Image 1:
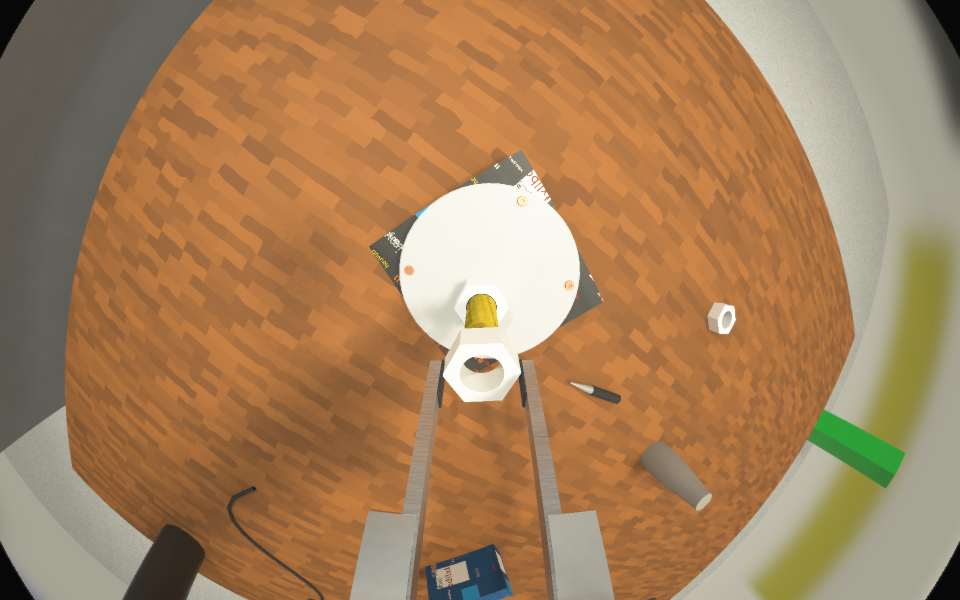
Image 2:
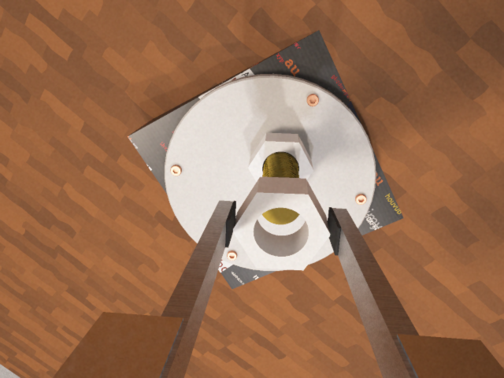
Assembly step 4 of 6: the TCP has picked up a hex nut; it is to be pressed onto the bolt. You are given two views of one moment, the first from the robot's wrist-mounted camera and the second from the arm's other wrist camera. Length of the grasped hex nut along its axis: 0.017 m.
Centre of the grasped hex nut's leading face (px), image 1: (481, 355)
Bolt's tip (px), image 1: (481, 337)
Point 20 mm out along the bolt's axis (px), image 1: (481, 354)
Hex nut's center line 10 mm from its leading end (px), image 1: (481, 366)
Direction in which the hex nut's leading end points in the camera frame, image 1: [-0.01, -0.35, 0.94]
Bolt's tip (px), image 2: (280, 206)
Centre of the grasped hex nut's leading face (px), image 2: (281, 213)
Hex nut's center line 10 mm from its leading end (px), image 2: (281, 224)
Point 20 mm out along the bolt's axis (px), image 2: (280, 229)
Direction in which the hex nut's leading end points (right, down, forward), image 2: [0.06, -0.36, 0.93]
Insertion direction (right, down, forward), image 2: [0.05, -0.40, 0.92]
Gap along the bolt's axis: 13.9 mm
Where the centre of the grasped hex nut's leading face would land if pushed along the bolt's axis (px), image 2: (281, 198)
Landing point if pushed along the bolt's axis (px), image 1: (481, 344)

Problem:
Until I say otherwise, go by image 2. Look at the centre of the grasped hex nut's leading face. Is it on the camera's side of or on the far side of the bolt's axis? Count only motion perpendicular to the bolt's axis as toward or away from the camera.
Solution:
Camera's side
